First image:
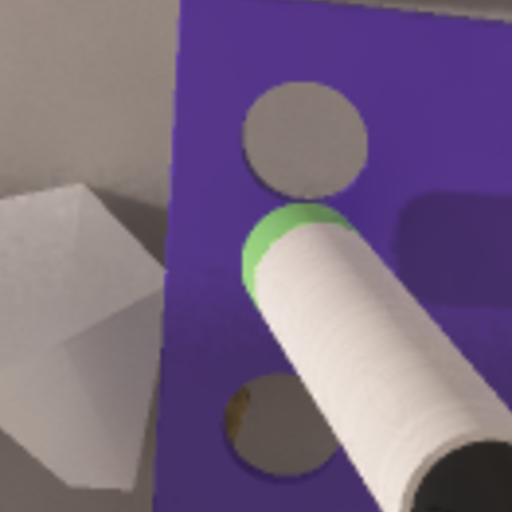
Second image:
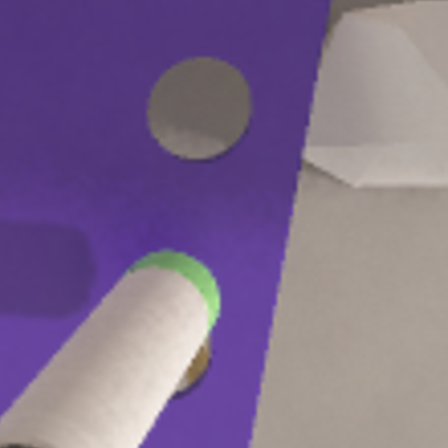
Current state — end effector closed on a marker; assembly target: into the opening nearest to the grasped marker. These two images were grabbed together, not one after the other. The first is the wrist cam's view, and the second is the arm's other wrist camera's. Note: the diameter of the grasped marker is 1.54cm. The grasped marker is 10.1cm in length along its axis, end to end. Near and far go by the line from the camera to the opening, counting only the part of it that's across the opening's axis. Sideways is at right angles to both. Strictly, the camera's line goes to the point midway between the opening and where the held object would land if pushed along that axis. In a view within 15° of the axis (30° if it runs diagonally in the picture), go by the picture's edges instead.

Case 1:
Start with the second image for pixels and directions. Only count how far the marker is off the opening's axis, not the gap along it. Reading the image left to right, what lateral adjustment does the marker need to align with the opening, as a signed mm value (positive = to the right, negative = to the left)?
-3.9 mm

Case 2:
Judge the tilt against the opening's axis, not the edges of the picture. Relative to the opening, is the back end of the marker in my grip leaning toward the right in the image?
No

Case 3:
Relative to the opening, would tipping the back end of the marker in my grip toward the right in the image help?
Yes

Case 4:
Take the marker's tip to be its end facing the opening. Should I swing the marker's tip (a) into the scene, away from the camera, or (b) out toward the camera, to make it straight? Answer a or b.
b

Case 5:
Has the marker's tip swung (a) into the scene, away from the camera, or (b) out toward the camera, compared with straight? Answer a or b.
a

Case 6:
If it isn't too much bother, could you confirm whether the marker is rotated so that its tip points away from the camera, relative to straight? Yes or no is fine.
Yes

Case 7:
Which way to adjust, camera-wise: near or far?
Far.

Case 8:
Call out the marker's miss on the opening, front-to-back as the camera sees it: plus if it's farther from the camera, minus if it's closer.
-12.0 mm

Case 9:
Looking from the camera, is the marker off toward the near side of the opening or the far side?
Near side
